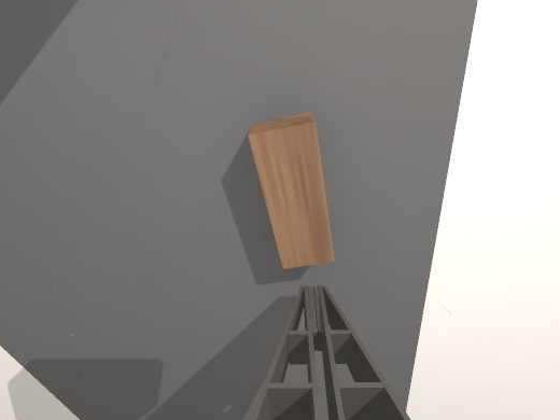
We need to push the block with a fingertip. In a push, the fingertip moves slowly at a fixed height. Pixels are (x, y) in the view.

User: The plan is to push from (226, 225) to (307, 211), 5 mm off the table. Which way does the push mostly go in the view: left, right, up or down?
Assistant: right

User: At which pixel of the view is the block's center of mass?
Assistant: (296, 197)

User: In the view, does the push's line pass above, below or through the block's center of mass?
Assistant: Below it

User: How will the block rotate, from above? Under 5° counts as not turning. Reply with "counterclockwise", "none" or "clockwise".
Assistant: counterclockwise
